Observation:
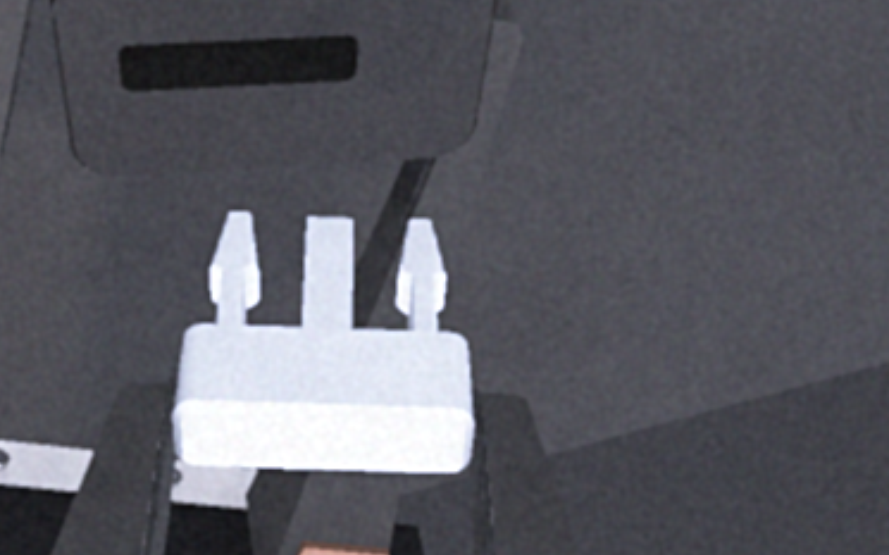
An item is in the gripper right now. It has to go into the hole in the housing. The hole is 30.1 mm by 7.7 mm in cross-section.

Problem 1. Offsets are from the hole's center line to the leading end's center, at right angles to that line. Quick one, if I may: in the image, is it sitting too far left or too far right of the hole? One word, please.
right

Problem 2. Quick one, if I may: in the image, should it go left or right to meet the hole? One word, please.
left

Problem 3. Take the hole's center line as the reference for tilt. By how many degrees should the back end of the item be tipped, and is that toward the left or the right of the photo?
7°, toward the right.

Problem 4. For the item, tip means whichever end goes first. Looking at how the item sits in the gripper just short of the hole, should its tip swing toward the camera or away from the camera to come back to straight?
Its tip should swing 16° toward the camera.

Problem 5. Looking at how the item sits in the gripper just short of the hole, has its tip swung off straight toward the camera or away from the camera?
Its tip has swung 16° away from the camera.

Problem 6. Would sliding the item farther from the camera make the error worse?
Yes

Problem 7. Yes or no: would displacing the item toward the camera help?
Yes
